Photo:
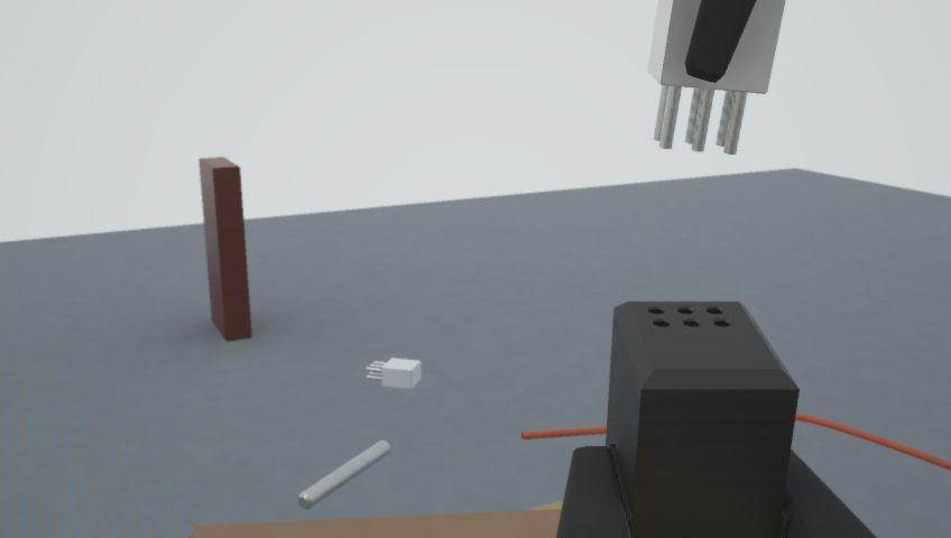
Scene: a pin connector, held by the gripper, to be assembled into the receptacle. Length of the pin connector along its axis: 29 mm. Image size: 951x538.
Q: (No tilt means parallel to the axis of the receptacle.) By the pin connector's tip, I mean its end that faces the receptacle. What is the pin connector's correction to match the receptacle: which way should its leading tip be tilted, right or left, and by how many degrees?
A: Right, 5 degrees

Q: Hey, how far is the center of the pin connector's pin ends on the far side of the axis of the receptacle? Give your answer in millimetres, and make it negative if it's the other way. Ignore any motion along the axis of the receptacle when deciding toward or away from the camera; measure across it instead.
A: -0.5

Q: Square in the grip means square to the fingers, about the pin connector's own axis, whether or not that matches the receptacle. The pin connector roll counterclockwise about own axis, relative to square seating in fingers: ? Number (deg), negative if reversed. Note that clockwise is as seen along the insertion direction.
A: 16

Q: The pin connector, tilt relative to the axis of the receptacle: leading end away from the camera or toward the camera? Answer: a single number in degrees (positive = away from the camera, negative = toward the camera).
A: -2

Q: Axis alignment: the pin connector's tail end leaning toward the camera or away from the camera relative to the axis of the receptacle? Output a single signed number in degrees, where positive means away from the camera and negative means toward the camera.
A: 2

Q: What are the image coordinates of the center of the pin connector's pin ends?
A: (694, 146)

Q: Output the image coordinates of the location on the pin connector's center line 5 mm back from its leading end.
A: (699, 115)

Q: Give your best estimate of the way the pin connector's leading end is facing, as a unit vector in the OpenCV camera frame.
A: [-0.08, 0.93, 0.37]

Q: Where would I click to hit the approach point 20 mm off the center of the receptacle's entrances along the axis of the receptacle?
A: (699, 205)

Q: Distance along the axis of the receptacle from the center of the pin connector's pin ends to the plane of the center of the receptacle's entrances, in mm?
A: 29.9 mm

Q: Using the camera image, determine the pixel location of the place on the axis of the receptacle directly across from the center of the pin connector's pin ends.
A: (704, 146)

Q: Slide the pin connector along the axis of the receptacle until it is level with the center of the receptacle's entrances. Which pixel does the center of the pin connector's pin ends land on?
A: (678, 316)
